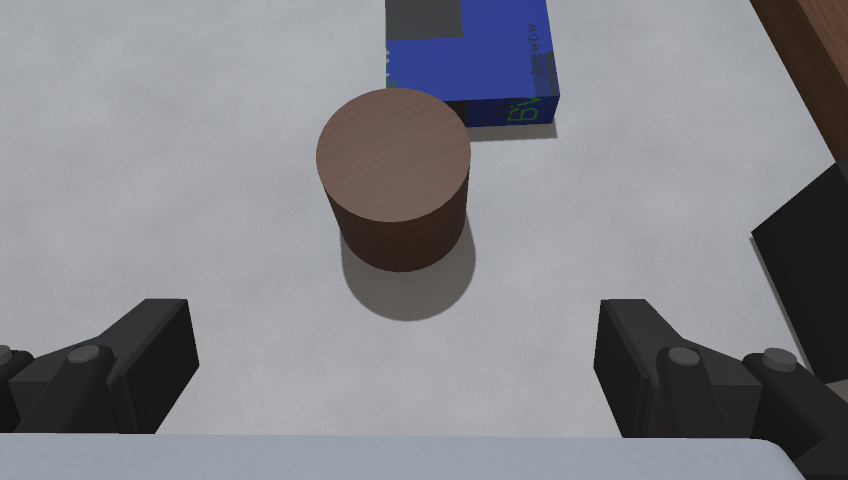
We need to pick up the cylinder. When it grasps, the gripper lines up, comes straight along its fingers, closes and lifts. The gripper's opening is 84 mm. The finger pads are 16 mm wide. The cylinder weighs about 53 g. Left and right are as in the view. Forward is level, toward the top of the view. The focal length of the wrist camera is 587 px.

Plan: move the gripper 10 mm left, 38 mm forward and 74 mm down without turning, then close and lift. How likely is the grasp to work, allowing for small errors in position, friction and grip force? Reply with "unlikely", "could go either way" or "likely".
unlikely
